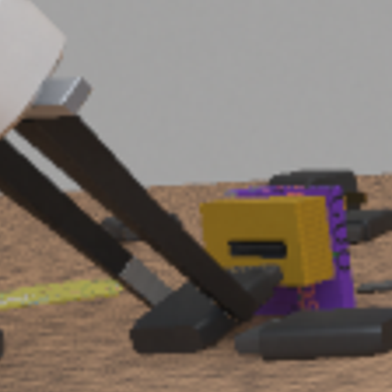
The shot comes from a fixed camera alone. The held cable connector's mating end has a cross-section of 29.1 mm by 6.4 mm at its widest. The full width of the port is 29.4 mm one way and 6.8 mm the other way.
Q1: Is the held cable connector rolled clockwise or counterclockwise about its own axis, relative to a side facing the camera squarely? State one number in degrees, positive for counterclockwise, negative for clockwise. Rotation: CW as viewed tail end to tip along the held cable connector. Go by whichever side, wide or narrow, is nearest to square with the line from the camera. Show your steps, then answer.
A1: Across its tip, its midline runs from (245, 265) to (250, 282)
Square to the camera, that would run from (242, 267) to (254, 281)
So it's rolled about 28° clockwise
Final answer: -28
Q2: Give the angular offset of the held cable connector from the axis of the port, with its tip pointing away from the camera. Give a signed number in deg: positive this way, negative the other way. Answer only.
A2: 9
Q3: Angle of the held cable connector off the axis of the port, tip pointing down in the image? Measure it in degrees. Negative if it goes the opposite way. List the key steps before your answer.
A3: Tip at (248, 274)
50 mm back along its center line: (166, 339)
If it were straight, that would be at (134, 302)
The difference has a component of 43.1 px down in the image
At about 3.08 px/mm, that's 43.1 / 3.08 = 14.0 mm
Its tail end leans asin(14.0 / 50) = 16° that way, so its tip points up in the image
Final answer: -16
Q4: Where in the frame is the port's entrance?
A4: (257, 248)
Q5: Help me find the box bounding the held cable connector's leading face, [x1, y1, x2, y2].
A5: [211, 263, 285, 284]
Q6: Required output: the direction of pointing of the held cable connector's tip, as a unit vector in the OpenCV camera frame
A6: [0.41, -0.40, 0.82]
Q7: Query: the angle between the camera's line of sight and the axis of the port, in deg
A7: 48°
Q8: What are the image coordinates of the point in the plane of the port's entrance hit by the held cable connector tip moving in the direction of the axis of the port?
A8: (260, 271)
